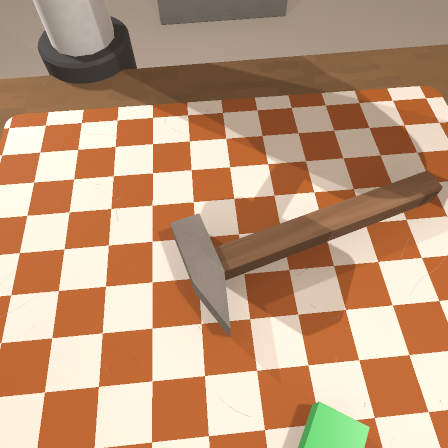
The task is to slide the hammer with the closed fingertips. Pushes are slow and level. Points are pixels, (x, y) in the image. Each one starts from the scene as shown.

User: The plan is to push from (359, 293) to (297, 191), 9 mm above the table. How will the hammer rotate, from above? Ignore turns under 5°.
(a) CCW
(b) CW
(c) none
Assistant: a

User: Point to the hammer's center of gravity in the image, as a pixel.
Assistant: (219, 259)

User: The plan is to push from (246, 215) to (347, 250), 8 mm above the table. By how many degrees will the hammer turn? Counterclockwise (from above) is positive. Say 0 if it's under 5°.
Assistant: -28

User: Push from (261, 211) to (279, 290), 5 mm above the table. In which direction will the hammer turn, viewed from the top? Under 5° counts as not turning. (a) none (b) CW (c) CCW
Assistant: b
